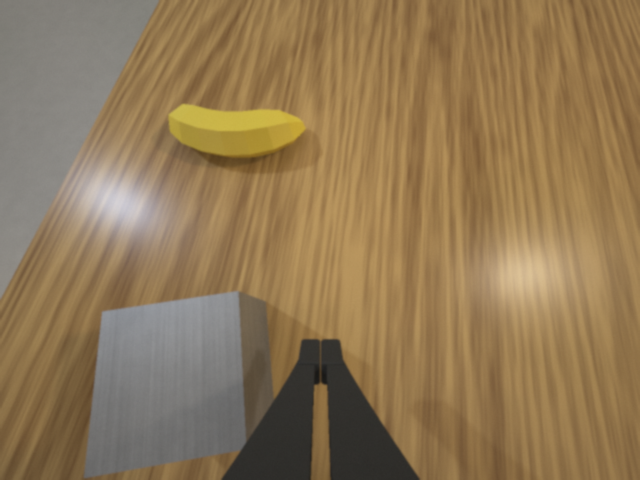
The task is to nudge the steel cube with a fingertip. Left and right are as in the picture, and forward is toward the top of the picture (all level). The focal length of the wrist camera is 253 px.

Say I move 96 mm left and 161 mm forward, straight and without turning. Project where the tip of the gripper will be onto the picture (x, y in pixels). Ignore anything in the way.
(174, 83)

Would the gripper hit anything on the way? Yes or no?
No

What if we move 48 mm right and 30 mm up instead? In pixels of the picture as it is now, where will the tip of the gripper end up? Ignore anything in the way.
(460, 357)

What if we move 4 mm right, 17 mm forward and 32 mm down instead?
(326, 311)

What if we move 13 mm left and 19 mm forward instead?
(293, 306)

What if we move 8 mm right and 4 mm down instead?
(337, 347)
